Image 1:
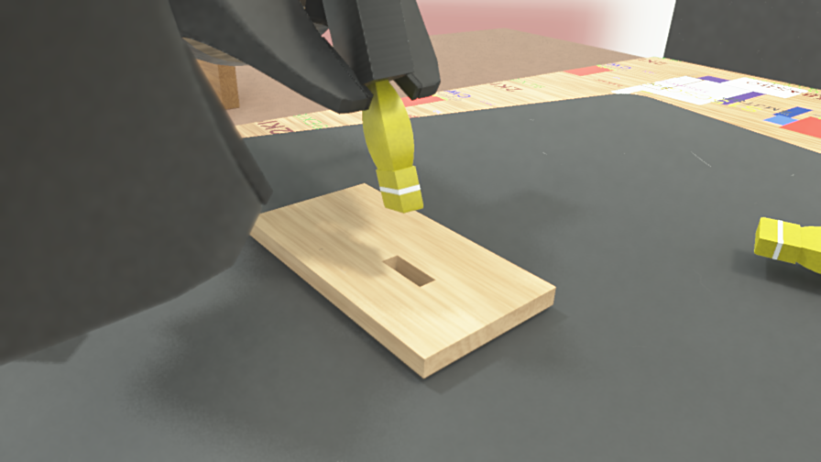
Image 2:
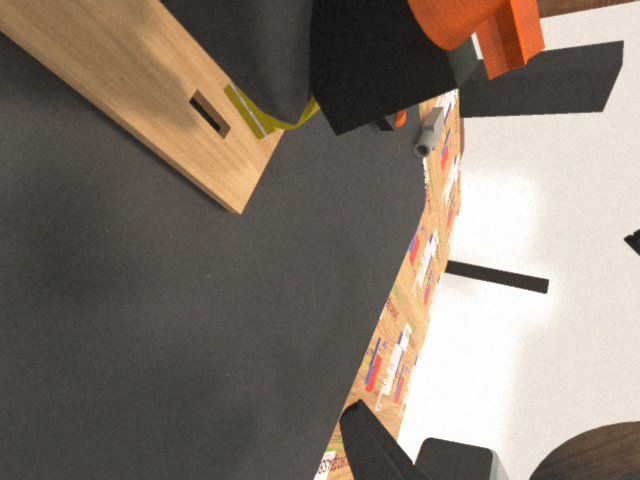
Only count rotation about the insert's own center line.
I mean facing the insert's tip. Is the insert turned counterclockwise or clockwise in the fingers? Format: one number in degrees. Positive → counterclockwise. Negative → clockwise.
+19
